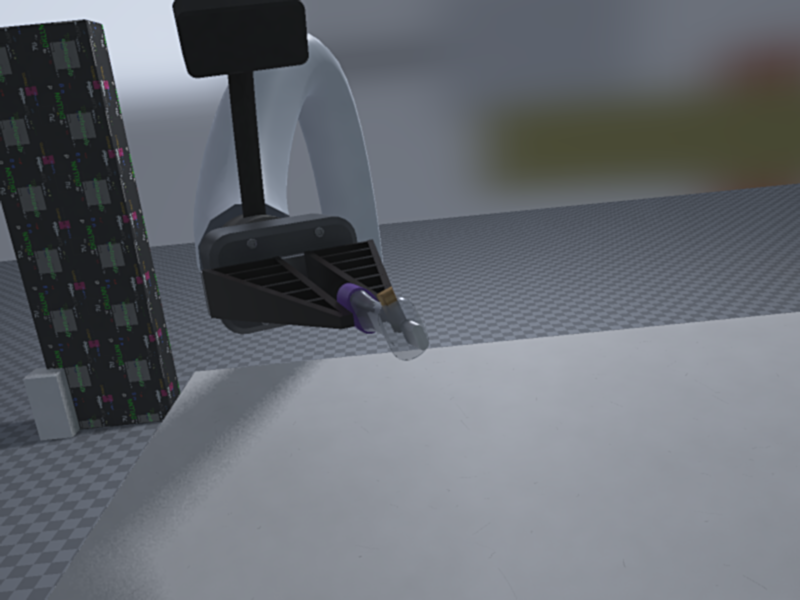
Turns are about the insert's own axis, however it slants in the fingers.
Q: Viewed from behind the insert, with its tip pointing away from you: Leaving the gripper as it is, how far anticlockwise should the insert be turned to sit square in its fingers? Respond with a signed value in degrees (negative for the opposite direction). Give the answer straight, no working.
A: 17
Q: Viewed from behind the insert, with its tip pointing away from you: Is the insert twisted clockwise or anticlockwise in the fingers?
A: clockwise
